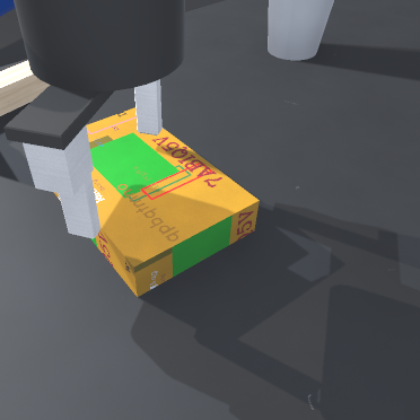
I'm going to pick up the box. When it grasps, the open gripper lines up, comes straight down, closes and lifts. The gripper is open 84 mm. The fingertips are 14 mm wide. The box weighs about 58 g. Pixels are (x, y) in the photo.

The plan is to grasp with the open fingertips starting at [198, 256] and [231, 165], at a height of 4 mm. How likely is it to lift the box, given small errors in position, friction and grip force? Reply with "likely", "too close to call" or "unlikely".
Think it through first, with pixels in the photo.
Way in: a finger hits the box at [198, 233].
Answer: unlikely
